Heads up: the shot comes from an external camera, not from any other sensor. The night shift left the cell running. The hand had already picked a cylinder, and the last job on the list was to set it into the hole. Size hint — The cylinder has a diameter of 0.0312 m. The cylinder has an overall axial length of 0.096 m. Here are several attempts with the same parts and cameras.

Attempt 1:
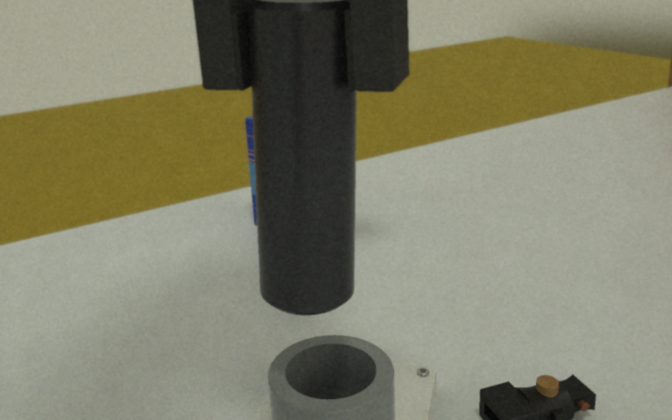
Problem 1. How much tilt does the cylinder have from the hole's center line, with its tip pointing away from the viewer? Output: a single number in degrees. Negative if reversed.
1
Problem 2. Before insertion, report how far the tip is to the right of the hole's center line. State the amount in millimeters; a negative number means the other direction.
-6.4
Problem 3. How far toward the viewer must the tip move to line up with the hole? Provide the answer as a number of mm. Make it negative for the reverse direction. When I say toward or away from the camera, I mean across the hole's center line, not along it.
1.6
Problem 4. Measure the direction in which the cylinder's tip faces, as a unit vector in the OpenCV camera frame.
[0.01, 0.94, 0.34]

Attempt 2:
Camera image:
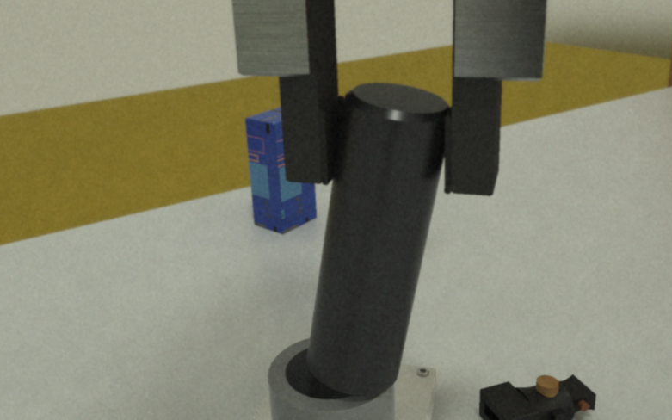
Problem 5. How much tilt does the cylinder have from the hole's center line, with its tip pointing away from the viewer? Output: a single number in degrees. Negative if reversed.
4
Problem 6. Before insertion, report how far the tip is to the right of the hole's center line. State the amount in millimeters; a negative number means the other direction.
7.3
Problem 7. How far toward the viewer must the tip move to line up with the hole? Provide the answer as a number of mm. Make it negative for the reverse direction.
-3.0
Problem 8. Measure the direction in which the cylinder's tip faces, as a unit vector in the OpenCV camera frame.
[-0.12, 0.92, 0.38]

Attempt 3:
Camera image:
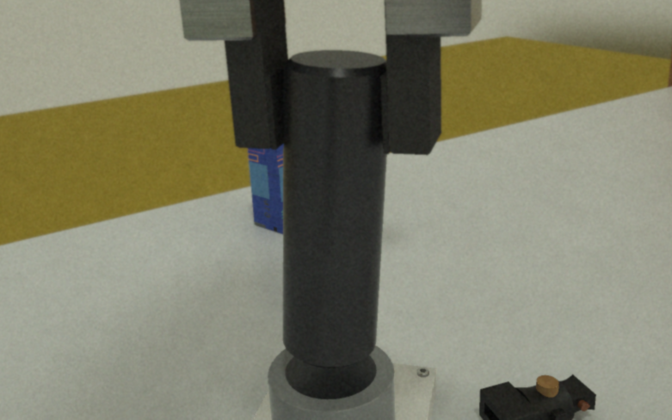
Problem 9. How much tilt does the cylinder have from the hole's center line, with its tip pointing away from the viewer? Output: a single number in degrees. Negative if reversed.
1
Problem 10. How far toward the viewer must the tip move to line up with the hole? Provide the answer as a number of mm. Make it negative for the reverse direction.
-2.2
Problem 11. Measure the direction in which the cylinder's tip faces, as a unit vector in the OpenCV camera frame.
[-0.02, 0.94, 0.34]

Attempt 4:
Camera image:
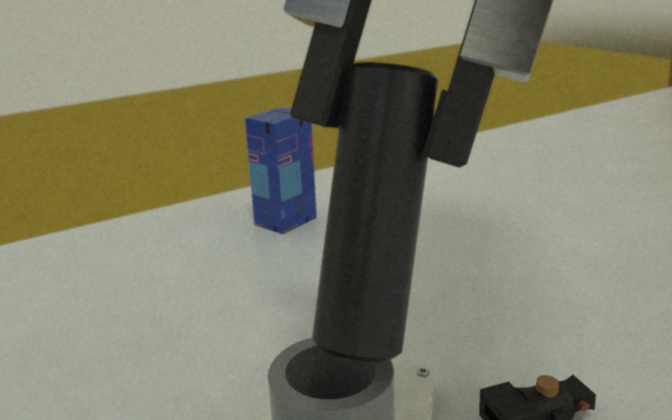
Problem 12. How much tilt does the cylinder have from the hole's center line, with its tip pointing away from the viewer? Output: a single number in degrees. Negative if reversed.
-18
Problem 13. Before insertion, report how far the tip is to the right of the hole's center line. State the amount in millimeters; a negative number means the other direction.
9.0
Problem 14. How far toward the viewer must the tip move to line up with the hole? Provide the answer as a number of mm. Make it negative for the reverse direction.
1.2
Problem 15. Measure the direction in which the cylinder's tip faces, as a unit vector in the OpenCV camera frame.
[-0.13, 0.99, 0.02]
